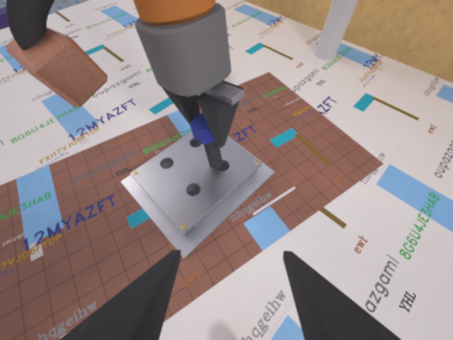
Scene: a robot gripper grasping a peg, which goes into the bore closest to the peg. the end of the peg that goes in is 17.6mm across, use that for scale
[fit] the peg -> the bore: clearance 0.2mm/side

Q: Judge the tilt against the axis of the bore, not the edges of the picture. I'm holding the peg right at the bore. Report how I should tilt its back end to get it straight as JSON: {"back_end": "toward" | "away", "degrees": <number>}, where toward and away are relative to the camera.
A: {"back_end": "toward", "degrees": 7}
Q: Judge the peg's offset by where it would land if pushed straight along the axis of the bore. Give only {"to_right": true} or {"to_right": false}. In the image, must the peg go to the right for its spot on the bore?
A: {"to_right": true}
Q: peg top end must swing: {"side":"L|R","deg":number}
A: {"side":"R","deg":6}
